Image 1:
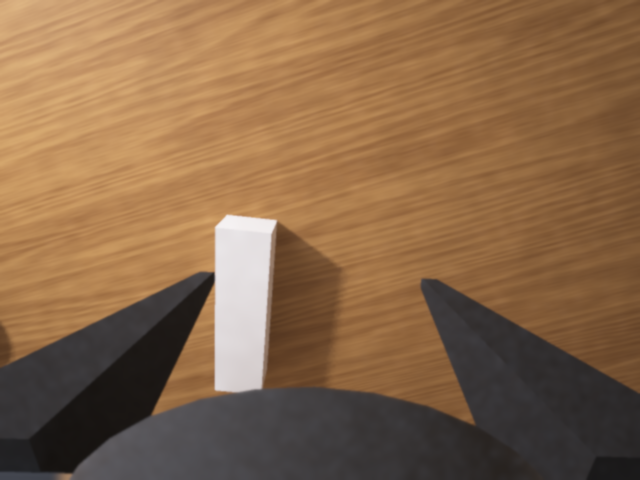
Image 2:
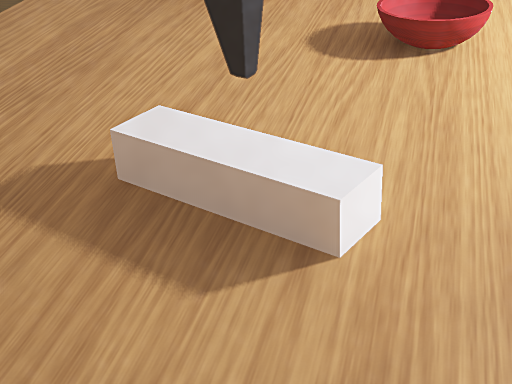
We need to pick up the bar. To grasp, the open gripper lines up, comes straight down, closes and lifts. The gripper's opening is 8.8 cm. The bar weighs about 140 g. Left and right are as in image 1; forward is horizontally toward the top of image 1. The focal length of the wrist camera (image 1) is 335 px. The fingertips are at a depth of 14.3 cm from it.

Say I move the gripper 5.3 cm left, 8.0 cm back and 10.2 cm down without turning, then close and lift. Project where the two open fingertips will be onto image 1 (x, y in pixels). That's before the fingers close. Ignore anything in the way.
[198, 308] and [308, 312]

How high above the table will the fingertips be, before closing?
1.0 cm

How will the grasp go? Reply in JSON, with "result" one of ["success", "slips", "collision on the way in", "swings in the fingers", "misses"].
{"result": "success"}

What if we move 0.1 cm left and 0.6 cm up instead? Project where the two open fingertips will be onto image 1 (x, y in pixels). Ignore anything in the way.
[207, 282] and [421, 289]

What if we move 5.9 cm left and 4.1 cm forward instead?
[52, 179] and [280, 187]

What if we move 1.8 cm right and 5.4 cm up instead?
[222, 362] and [539, 371]

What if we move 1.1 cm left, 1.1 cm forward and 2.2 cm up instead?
[161, 276] and [409, 284]

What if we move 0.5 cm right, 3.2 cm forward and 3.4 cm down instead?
[239, 185] and [418, 190]

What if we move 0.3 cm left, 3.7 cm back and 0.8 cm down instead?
[223, 336] and [403, 341]

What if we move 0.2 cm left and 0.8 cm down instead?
[216, 267] and [411, 273]

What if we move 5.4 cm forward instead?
[199, 146] and [435, 153]
